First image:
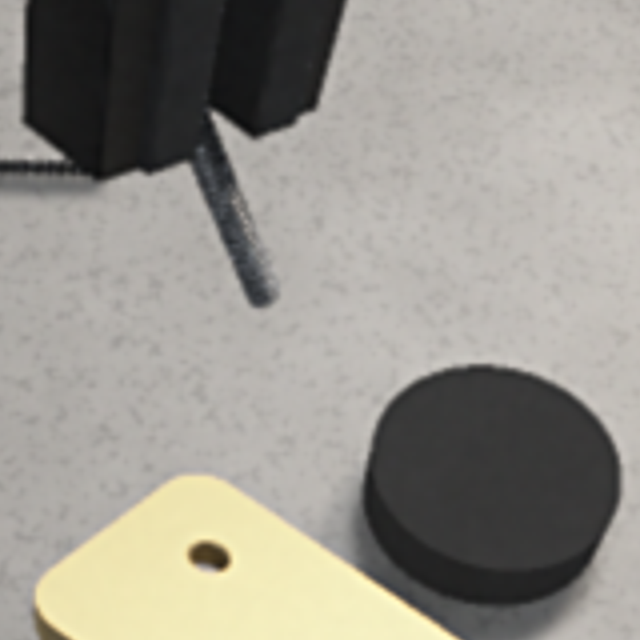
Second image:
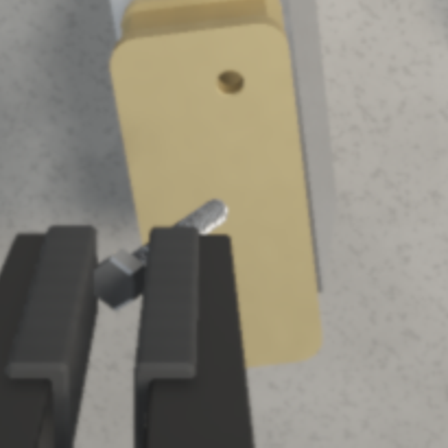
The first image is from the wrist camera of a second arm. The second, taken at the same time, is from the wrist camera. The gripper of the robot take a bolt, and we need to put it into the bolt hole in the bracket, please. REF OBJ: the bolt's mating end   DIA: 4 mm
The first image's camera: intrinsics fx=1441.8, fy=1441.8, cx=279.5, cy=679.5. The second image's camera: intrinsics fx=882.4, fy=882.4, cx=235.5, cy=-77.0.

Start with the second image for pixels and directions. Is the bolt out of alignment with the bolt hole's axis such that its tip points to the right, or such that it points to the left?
Right

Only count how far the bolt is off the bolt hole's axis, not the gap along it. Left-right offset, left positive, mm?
2.6 mm

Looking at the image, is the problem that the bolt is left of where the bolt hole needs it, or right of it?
It's left of it.
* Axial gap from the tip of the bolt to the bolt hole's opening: 43.7 mm
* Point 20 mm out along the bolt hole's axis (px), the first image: (237, 445)
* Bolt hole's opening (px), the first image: (209, 556)
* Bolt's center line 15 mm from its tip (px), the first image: (220, 190)
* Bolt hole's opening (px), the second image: (229, 83)
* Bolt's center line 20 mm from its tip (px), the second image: (155, 253)
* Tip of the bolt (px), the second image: (217, 210)
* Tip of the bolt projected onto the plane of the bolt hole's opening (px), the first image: (197, 566)
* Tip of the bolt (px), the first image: (264, 296)
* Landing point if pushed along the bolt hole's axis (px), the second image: (217, 85)
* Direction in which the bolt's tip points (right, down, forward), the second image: [0.41, -0.01, 0.91]

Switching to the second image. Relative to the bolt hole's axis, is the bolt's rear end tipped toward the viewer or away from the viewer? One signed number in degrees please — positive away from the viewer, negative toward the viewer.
-17

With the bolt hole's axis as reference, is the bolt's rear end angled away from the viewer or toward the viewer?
Toward
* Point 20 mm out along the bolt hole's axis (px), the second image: (231, 132)
